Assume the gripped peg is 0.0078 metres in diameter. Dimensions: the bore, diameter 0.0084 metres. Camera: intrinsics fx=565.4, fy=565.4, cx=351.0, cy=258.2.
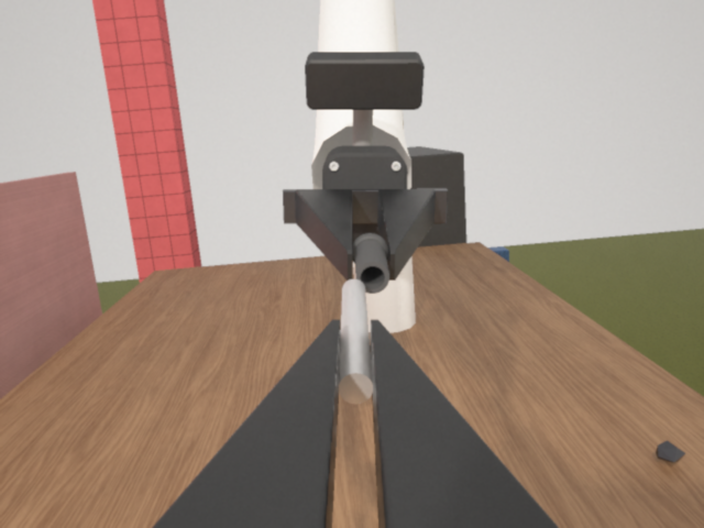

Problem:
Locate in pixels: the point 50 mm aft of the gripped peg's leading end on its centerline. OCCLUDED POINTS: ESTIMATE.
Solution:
x=355, y=358
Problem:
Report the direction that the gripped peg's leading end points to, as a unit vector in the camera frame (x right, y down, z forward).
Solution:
[0.00, -0.29, 0.96]
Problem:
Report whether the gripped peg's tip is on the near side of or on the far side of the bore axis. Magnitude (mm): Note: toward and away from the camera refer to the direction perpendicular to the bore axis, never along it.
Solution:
far side, 2.1 mm
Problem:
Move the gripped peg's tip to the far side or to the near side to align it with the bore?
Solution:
near side
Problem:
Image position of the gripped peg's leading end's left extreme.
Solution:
x=342, y=290
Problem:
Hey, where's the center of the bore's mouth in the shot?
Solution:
x=372, y=277
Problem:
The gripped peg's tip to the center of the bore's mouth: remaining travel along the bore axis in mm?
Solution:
5.6 mm
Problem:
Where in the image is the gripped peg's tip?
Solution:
x=353, y=290
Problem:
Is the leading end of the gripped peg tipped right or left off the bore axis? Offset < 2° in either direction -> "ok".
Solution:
ok
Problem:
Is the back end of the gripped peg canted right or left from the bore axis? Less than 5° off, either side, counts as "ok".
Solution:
ok
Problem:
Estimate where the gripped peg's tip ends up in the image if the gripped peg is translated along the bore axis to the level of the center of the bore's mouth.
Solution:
x=353, y=284
